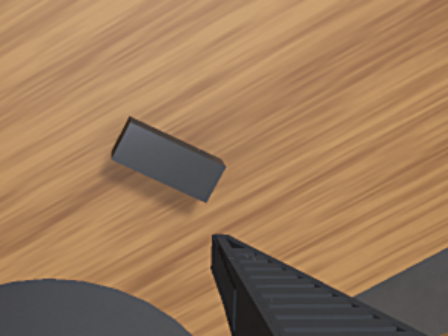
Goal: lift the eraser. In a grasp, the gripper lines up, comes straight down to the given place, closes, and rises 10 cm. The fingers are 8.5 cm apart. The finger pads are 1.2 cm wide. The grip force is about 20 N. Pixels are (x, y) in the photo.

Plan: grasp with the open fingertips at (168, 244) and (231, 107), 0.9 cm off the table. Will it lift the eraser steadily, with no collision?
Yes
